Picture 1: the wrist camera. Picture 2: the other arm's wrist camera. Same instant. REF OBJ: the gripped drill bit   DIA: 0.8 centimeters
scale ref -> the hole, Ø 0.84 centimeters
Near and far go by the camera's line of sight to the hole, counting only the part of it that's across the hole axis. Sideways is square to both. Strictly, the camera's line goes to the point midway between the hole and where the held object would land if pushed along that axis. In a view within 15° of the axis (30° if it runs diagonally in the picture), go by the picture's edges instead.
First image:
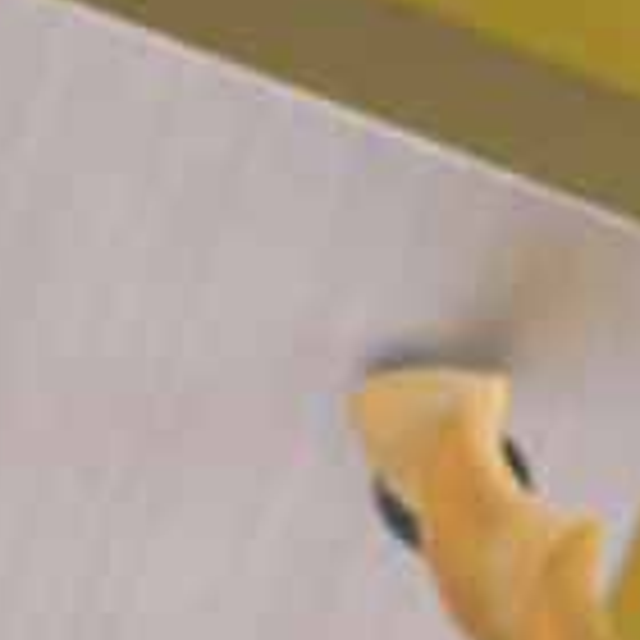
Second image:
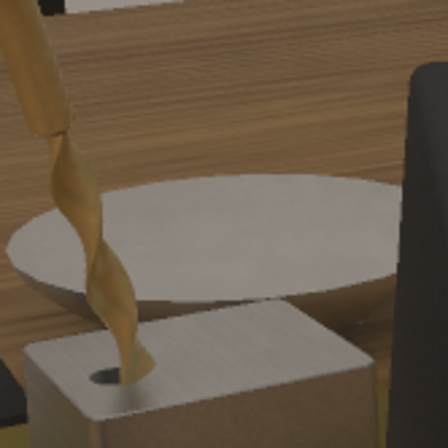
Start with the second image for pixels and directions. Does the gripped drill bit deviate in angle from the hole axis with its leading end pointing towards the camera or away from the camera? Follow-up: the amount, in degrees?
away, 12°

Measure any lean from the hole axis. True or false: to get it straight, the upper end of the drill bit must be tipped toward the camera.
False

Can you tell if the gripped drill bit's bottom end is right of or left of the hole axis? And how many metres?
right, 0.0042 m

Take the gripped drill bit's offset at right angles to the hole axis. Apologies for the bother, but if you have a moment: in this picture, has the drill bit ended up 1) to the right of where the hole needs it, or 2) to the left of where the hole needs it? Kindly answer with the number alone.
1

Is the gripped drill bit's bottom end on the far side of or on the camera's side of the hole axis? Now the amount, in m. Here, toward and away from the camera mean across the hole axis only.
camera's side, 0.0036 m

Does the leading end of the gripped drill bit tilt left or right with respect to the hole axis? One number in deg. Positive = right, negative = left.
13

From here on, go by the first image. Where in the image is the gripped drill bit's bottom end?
(426, 400)

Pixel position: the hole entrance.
(452, 488)

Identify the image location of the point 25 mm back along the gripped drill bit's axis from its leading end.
(532, 581)

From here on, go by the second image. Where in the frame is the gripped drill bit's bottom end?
(137, 374)

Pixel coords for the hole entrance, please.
(113, 376)

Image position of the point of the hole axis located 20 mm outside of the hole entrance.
(105, 263)

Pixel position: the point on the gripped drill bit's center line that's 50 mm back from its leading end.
(50, 118)

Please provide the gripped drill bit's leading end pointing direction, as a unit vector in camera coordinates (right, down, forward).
[0.28, 0.91, 0.30]

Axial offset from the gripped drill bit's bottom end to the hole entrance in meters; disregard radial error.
0.0014 m

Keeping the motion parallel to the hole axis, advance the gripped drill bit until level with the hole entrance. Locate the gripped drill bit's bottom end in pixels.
(138, 381)

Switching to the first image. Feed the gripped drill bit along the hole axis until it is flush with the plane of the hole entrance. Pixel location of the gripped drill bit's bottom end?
(429, 391)

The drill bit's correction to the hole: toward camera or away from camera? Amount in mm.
Away from camera, 4.9 mm.

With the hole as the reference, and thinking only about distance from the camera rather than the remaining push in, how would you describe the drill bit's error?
Closer to the camera than the target
